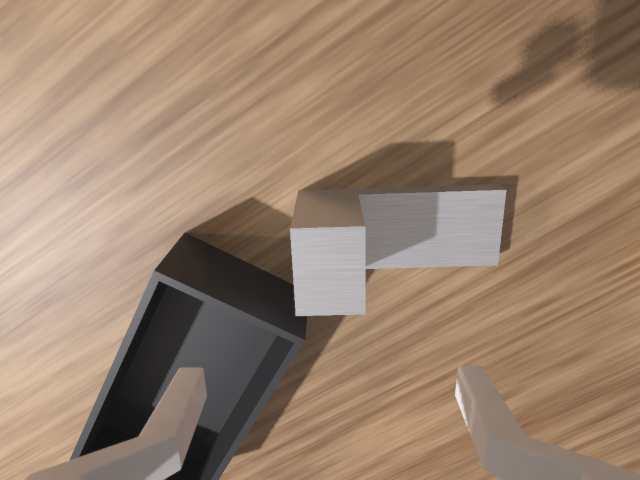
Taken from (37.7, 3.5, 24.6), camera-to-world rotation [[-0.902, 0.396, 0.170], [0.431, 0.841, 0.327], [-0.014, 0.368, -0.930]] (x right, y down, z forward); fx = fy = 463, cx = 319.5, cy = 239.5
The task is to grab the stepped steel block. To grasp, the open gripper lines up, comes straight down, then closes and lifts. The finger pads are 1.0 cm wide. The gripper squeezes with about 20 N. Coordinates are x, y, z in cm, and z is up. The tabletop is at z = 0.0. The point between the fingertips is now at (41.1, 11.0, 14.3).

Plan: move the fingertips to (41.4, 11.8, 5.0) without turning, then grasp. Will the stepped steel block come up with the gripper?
Yes

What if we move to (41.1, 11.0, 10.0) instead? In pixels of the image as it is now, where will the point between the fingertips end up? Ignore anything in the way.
(329, 303)

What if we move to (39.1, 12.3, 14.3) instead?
(416, 392)
